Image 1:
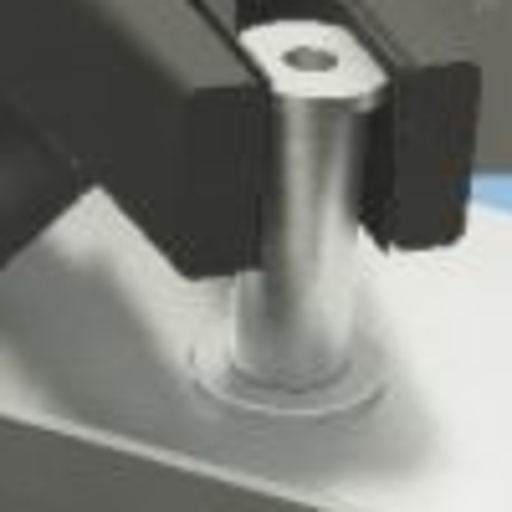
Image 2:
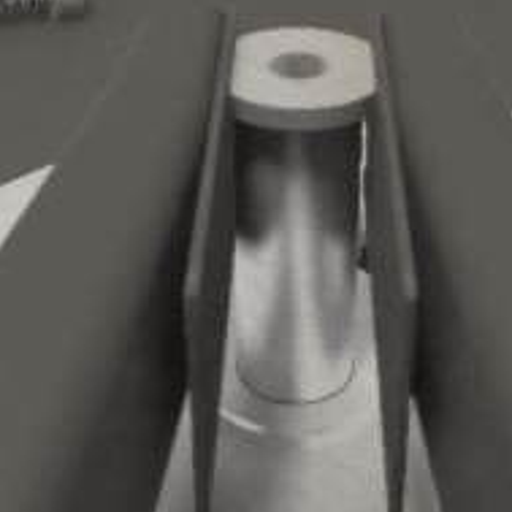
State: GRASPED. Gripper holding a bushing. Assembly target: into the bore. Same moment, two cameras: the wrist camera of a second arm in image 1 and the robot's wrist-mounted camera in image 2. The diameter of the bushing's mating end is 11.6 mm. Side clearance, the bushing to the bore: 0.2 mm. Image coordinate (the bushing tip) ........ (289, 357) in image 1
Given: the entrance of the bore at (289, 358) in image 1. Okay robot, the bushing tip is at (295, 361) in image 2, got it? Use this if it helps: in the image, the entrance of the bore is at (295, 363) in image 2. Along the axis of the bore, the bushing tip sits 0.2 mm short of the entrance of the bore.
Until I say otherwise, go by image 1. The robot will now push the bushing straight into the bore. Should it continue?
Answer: Yes. It's lined up and straight, so push it straight in.
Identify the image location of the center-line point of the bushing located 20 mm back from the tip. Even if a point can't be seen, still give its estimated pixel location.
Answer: (301, 180)
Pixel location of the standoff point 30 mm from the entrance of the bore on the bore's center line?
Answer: (308, 88)
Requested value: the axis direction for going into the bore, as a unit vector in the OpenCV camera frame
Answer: [-0.14, 0.85, 0.51]
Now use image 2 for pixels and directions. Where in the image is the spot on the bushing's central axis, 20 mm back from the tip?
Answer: (297, 191)
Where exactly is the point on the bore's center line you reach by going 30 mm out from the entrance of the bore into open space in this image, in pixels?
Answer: (297, 97)
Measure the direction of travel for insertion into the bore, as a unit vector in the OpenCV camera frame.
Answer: [-0.01, 0.89, 0.46]
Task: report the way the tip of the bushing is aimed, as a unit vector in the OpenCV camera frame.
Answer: [-0.01, 0.89, 0.46]
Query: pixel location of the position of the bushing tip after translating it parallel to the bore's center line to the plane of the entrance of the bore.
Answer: (295, 362)
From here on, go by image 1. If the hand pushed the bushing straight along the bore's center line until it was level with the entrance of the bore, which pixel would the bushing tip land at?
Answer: (289, 358)
